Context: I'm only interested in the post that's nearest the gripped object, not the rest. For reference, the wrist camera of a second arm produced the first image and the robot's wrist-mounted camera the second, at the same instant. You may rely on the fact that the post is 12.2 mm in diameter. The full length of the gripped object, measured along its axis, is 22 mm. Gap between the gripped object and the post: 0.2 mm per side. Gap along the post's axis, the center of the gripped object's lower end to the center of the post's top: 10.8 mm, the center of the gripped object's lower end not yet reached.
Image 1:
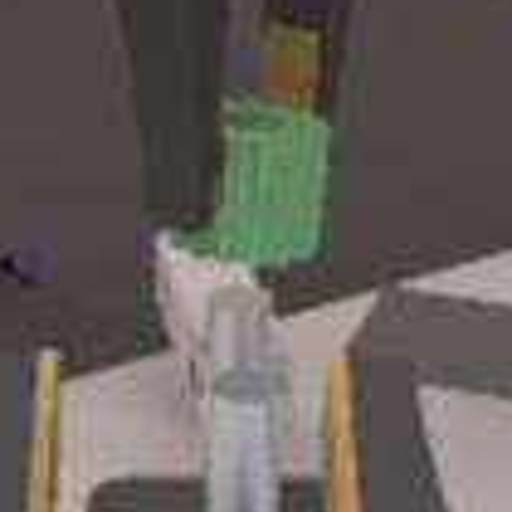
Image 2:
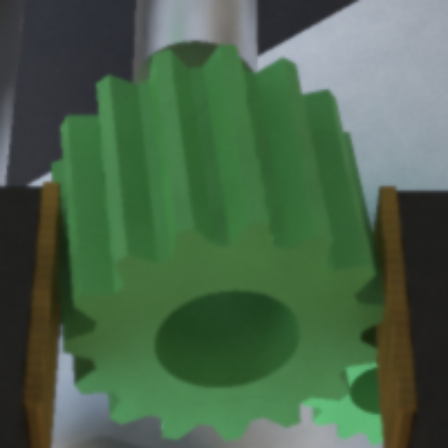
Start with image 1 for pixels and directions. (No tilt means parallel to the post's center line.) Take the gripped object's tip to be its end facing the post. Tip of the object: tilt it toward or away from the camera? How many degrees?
Away, 5°
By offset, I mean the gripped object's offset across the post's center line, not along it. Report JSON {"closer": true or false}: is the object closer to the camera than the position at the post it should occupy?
{"closer": false}
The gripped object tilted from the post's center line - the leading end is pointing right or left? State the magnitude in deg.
3° left
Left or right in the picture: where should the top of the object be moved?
Left
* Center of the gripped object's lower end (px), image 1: (240, 241)
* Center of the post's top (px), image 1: (239, 298)
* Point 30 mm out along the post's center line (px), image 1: (242, 138)
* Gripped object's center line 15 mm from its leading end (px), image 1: (247, 158)
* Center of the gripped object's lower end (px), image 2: (201, 165)
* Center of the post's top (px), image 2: (195, 91)
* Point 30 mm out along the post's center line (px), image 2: (192, 324)
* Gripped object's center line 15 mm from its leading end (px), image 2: (219, 284)
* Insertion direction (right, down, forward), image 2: [0.00, -0.80, 0.59]
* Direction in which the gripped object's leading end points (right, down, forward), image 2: [-0.10, -0.80, 0.59]
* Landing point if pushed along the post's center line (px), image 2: (202, 88)
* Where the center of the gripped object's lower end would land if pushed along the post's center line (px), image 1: (239, 296)
